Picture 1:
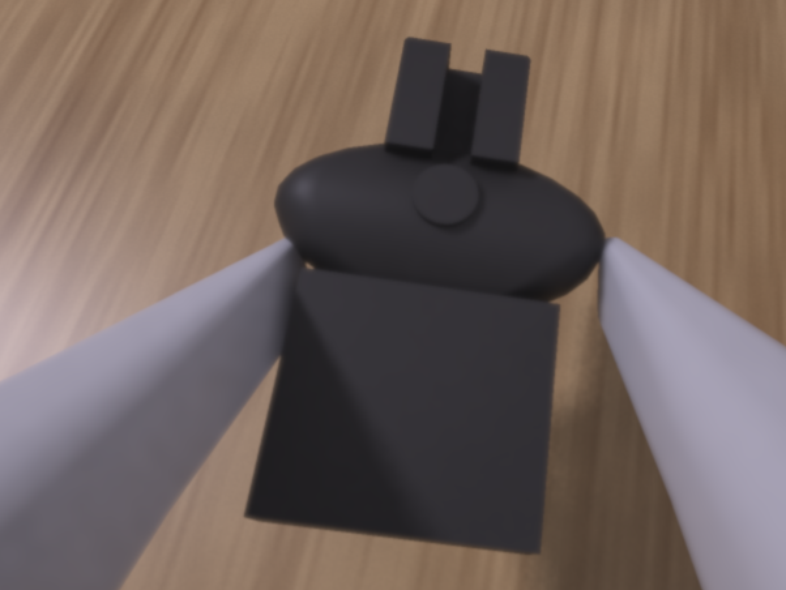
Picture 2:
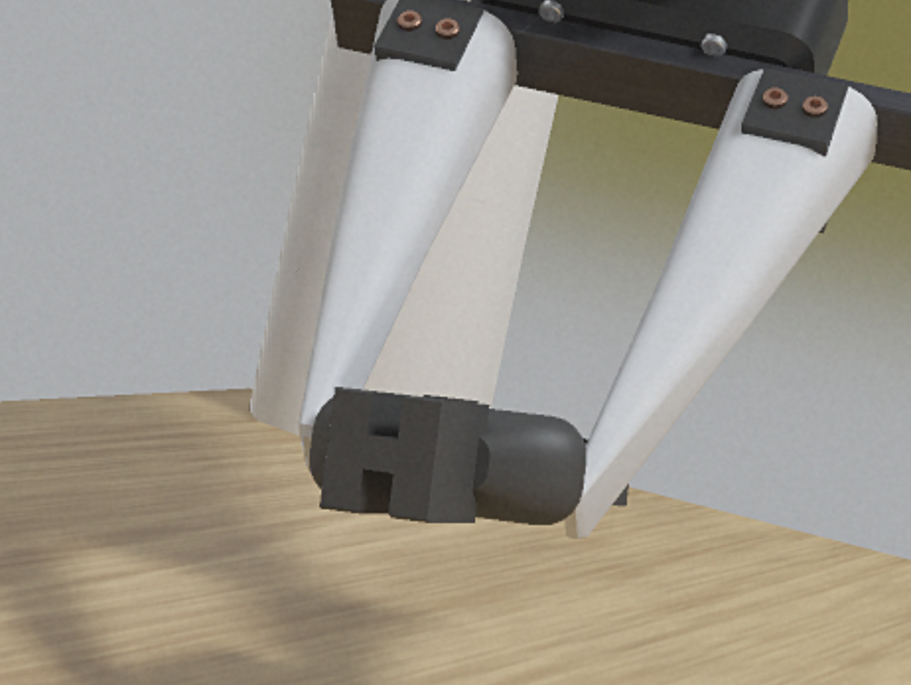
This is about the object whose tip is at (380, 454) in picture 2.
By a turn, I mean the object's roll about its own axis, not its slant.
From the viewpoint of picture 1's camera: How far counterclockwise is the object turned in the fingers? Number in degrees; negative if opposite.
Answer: -6
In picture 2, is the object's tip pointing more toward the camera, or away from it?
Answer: Toward
